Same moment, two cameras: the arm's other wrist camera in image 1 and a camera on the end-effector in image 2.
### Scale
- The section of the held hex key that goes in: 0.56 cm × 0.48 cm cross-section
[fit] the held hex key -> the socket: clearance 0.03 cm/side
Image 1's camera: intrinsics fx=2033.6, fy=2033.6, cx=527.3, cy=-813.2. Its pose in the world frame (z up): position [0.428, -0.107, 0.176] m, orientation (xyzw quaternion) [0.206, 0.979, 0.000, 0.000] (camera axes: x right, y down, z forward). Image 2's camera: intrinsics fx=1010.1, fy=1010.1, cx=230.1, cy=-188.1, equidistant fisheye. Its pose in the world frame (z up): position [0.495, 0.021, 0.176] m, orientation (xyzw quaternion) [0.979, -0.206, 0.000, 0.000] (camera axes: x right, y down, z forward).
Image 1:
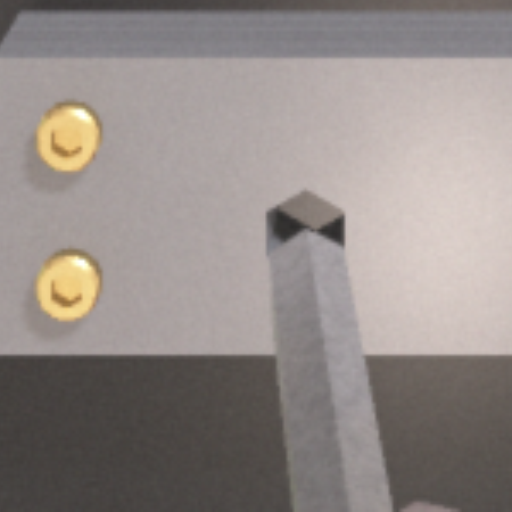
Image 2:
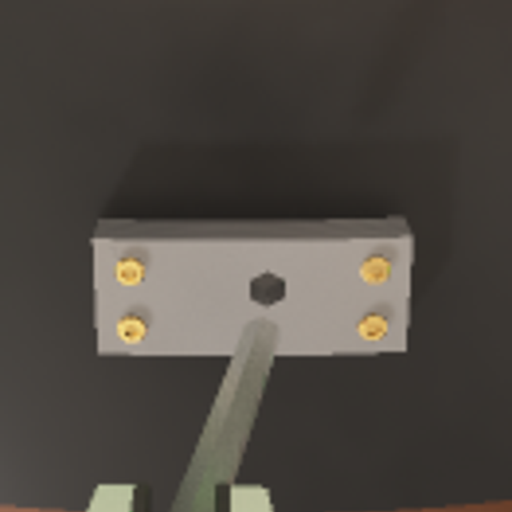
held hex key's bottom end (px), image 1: x=305, y=268
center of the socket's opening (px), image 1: x=305, y=234
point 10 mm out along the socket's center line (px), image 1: x=288, y=314
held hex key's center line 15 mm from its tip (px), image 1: x=326, y=407
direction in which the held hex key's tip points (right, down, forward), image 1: [-0.19, -0.01, 0.98]
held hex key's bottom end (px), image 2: x=262, y=331
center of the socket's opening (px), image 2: x=267, y=289
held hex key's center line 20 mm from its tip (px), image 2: x=237, y=403
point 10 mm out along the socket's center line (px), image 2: x=270, y=320
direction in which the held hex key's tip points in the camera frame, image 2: [0.19, 0.01, 0.98]
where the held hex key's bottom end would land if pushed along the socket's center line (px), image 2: x=260, y=303
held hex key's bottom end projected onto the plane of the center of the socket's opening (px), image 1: x=320, y=199

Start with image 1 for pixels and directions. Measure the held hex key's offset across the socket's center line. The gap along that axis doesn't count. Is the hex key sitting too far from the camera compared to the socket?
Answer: No

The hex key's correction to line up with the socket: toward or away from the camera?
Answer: Away

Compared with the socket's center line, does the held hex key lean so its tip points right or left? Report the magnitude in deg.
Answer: 11° left

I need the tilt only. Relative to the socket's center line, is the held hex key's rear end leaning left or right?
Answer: right

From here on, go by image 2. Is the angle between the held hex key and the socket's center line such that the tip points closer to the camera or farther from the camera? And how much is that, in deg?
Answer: 1° farther

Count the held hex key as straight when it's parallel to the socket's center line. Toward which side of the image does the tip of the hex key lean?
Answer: Right
